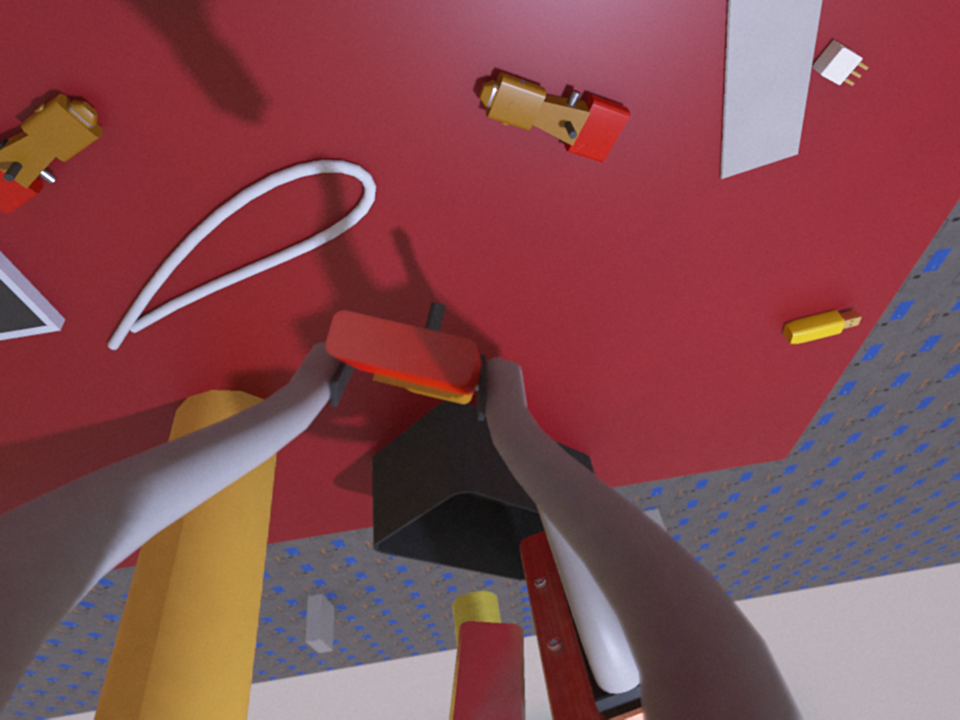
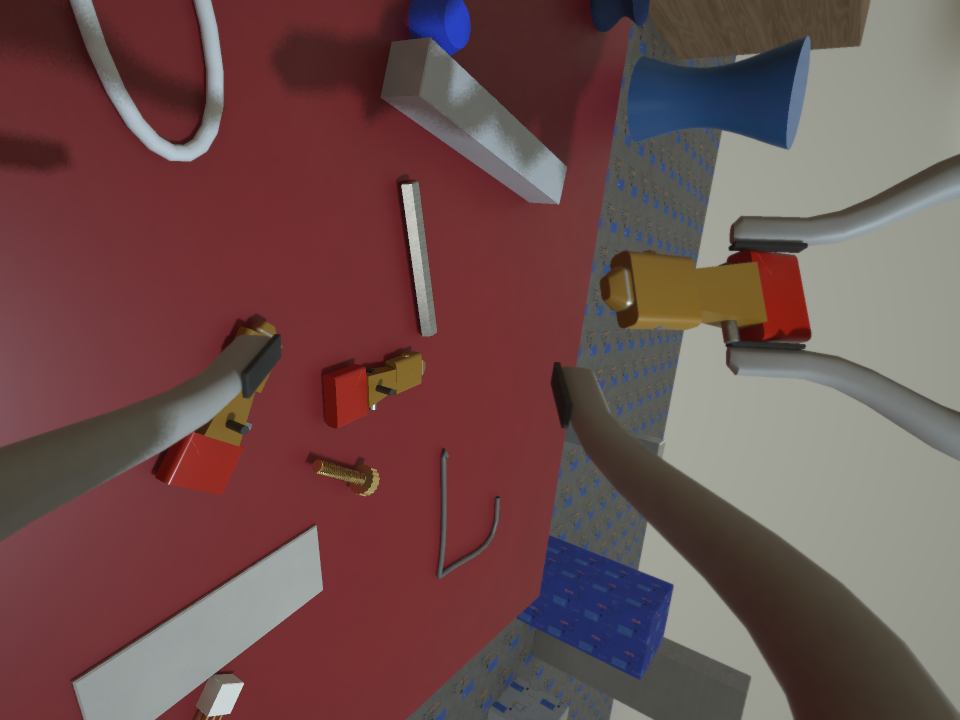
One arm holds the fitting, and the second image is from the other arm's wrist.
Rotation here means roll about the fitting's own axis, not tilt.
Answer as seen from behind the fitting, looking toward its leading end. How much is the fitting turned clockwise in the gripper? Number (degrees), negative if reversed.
8
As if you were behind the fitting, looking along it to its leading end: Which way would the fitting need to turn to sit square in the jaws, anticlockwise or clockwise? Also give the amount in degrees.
anticlockwise, 8 deg
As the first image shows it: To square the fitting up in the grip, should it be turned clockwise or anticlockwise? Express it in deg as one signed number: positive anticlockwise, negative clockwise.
8
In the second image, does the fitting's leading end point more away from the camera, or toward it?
toward
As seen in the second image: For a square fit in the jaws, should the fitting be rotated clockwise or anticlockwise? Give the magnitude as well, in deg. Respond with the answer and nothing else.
clockwise, 8 deg
